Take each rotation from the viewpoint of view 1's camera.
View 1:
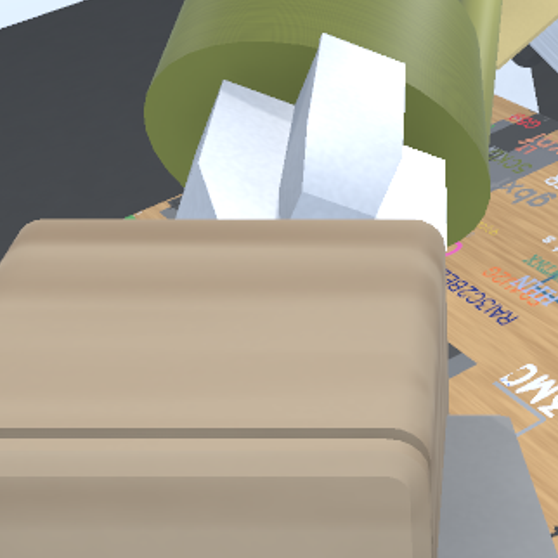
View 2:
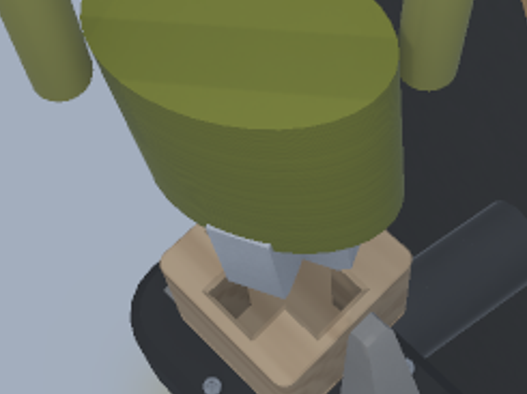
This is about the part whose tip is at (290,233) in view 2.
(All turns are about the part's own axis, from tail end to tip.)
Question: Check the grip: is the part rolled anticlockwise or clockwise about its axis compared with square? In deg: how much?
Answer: anticlockwise, 23°
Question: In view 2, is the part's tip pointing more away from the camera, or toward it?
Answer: away
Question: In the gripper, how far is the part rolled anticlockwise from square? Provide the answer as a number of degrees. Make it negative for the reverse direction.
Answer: 23
